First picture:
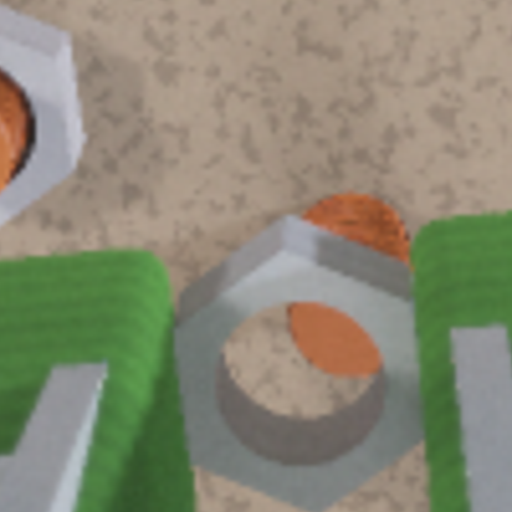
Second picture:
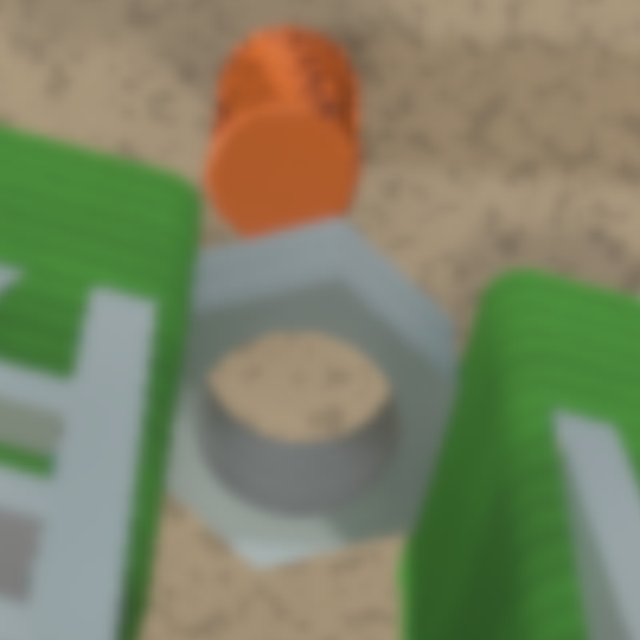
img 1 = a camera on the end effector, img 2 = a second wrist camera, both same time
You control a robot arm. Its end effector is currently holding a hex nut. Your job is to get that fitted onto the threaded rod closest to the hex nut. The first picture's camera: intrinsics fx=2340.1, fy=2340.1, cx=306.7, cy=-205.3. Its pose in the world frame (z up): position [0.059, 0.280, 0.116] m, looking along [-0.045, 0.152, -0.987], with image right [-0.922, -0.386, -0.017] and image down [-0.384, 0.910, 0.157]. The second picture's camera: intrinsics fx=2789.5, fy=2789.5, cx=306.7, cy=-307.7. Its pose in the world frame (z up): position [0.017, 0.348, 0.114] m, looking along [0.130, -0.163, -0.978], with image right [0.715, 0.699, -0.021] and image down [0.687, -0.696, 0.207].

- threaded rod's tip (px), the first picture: (351, 319)
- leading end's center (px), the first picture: (303, 339)
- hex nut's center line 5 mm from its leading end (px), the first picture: (300, 383)
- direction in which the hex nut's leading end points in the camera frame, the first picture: [0.02, -0.12, 0.99]
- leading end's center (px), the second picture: (301, 353)
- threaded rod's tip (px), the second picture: (282, 177)
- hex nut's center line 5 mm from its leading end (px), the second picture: (297, 424)
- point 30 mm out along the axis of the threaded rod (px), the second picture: (249, 589)
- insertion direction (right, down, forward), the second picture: [0.02, -0.21, 0.98]
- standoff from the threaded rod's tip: 8.6 mm
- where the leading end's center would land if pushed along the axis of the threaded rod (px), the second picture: (307, 254)
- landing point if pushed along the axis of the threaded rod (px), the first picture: (307, 265)

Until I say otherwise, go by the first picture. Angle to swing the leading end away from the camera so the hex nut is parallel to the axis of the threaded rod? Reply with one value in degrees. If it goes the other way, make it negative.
-2

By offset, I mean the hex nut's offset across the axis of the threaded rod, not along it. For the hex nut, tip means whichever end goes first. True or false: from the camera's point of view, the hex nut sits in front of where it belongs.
True

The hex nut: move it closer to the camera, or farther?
Farther

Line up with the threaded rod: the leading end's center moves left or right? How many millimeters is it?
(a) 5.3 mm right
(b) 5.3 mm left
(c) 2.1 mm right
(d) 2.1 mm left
c

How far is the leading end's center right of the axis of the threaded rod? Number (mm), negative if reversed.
-2.1
